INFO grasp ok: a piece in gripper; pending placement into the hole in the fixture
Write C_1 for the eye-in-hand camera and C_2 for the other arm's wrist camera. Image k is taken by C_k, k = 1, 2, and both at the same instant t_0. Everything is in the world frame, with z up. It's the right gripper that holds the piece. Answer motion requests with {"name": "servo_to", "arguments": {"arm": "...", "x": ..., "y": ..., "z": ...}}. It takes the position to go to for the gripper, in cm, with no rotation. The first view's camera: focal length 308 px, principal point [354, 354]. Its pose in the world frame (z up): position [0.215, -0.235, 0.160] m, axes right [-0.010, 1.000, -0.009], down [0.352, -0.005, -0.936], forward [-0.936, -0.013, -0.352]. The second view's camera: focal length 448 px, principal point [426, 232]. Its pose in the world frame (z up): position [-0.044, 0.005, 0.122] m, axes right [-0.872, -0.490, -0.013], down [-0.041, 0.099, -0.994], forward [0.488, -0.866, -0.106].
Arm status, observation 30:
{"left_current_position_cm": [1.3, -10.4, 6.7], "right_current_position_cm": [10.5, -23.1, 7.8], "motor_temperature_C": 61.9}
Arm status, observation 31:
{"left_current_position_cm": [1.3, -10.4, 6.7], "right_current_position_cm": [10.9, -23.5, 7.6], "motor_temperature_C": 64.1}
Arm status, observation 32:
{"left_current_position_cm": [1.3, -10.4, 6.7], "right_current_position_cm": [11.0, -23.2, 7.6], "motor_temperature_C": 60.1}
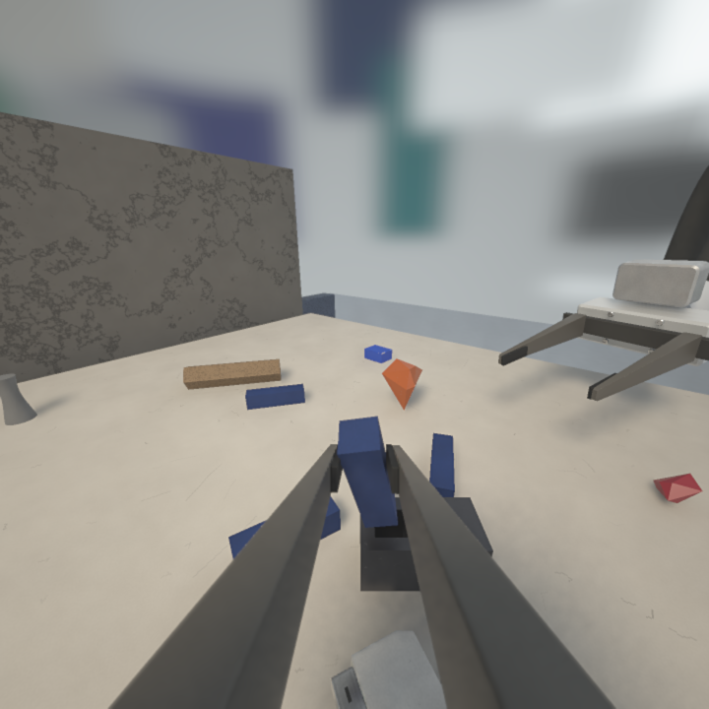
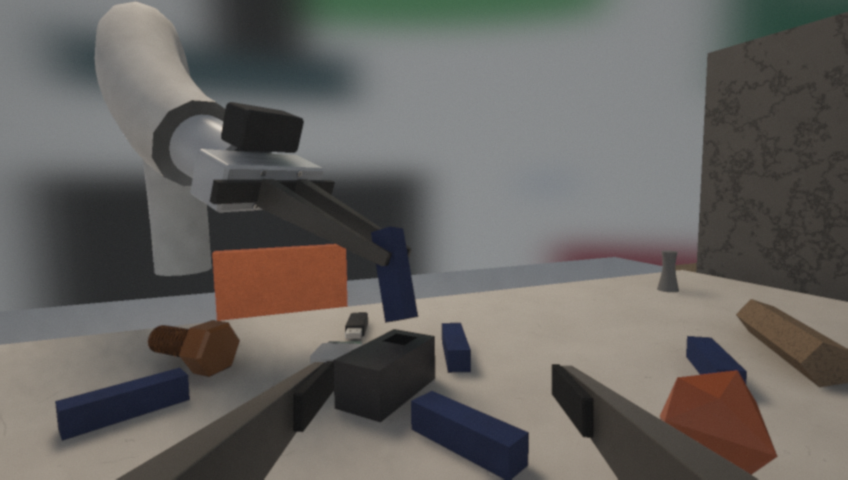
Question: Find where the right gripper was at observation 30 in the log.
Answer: [10.5, -23.1, 7.8]
